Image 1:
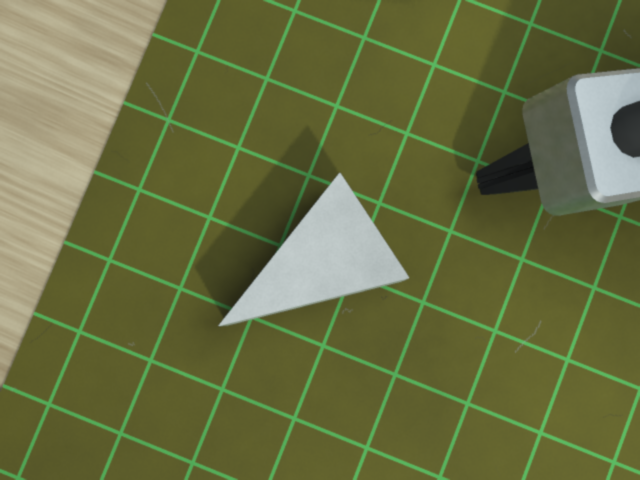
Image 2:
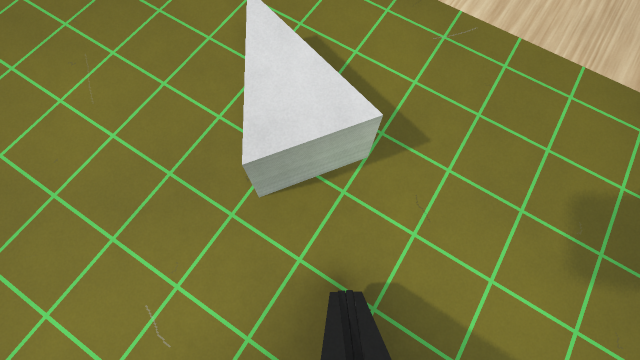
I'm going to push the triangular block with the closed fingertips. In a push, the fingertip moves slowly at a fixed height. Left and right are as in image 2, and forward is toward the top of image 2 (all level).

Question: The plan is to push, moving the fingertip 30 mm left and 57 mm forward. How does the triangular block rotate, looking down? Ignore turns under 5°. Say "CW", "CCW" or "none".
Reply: CW

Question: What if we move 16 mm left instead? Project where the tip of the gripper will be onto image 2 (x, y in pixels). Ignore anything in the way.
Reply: [297, 300]

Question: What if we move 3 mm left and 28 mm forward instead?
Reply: [334, 219]

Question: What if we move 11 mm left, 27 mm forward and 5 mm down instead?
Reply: [310, 225]
